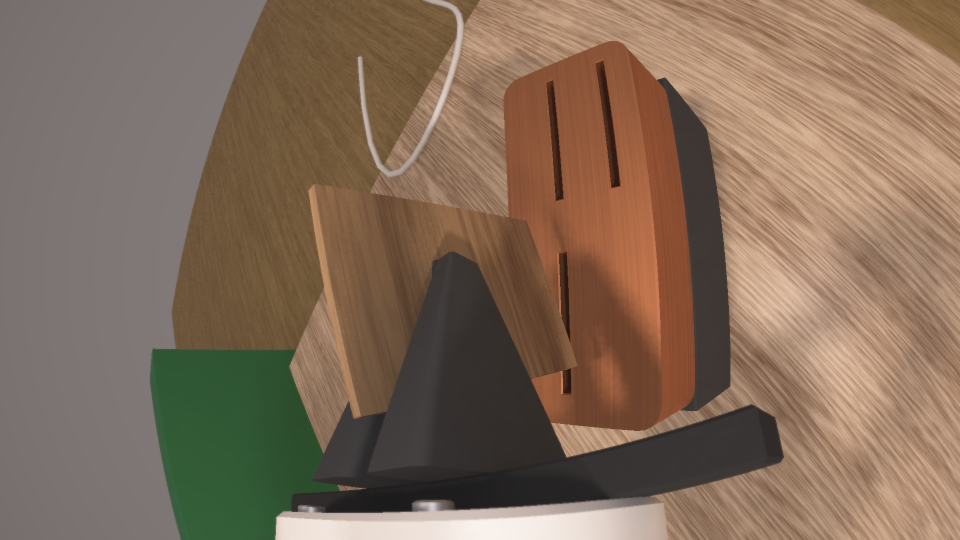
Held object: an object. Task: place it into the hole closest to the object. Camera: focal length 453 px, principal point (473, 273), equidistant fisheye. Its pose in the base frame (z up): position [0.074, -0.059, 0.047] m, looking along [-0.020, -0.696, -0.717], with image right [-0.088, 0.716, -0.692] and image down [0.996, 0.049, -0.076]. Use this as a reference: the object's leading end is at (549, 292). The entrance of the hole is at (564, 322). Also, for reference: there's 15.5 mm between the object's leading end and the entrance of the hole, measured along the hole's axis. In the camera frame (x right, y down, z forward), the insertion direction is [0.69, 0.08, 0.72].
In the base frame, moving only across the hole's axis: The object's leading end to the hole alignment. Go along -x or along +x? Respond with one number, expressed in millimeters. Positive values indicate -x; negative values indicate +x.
-8.9

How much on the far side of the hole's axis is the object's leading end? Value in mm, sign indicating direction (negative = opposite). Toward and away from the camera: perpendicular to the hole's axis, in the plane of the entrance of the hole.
-4.6

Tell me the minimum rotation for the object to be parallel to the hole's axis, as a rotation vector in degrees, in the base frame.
[1, -3, 0]

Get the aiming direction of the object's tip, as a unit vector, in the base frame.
[-0.05, -0.01, -1.00]

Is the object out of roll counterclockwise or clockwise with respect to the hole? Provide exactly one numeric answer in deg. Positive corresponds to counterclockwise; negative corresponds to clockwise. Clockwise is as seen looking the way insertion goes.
19

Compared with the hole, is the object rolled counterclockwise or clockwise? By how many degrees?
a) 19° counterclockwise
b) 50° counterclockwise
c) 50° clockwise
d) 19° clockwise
a

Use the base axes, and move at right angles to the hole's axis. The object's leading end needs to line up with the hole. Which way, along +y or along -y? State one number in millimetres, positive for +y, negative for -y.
-3.9

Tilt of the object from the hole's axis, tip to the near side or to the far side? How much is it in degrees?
Far side, 1°

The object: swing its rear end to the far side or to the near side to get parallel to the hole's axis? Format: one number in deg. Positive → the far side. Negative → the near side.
1
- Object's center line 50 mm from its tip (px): (396, 293)
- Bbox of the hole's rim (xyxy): [557, 251, 570, 393]
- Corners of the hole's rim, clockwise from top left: (557, 253), (565, 251), (570, 393), (562, 393)
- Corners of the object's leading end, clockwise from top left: (521, 224), (527, 220), (578, 365), (571, 368)
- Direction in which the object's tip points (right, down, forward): [0.69, 0.03, 0.73]
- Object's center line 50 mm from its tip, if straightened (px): (395, 279)
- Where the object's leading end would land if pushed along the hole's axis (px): (578, 294)
